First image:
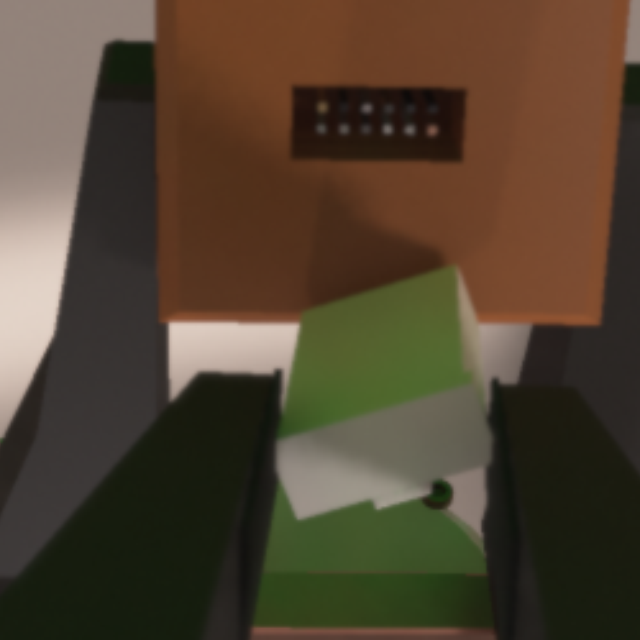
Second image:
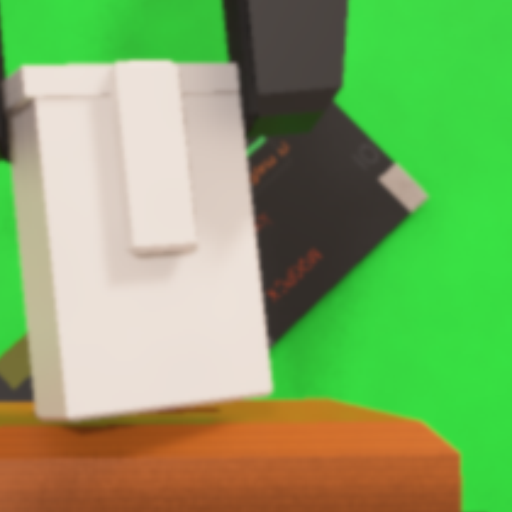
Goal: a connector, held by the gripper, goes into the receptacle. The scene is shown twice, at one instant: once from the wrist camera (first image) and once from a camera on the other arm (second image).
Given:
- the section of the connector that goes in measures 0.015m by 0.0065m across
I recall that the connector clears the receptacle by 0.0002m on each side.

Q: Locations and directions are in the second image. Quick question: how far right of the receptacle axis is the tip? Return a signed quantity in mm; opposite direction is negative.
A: 2.1

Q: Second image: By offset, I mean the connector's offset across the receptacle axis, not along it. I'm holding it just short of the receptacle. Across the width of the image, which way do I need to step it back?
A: To the left.

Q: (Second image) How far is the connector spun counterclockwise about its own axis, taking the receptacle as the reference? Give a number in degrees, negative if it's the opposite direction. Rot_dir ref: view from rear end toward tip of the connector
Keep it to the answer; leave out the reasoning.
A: 21

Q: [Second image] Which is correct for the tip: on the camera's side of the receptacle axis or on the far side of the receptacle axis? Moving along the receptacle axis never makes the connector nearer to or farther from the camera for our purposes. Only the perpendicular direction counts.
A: camera's side

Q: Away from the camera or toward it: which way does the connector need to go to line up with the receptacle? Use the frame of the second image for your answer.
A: away

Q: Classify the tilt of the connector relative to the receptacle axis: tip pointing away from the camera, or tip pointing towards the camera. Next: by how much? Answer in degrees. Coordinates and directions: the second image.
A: 0 degrees

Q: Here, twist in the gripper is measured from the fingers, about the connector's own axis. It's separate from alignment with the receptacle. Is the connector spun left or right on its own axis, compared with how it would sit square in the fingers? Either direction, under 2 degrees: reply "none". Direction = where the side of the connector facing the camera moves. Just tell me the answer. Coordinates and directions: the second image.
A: right
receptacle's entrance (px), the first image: (378, 124)
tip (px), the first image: (390, 317)
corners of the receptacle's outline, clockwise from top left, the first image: (291, 85), (467, 88), (462, 162), (290, 160)
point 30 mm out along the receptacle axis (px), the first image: (406, 261)
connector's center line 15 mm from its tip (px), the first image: (386, 398)
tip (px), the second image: (154, 408)
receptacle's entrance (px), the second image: (126, 411)
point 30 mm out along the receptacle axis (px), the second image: (123, 53)
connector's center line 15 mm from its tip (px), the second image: (132, 192)
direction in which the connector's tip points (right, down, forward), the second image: [0.10, 0.99, -0.06]
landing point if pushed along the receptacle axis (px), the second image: (154, 424)
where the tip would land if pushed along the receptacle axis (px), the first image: (389, 312)
